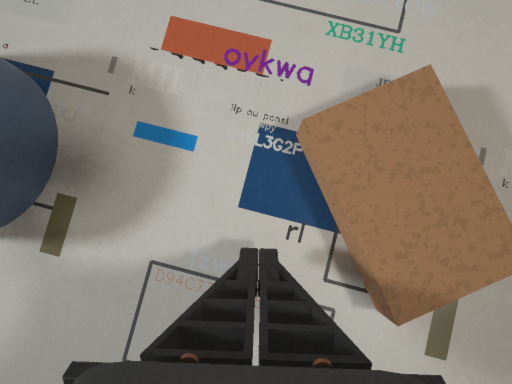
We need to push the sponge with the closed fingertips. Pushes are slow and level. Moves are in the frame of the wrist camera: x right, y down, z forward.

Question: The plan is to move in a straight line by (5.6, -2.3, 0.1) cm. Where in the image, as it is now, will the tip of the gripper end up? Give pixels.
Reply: (375, 206)

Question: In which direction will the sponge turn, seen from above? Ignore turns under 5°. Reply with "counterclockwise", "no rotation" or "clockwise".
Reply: no rotation

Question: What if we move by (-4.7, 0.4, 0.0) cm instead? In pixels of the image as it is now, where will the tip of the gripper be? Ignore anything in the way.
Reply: (159, 264)
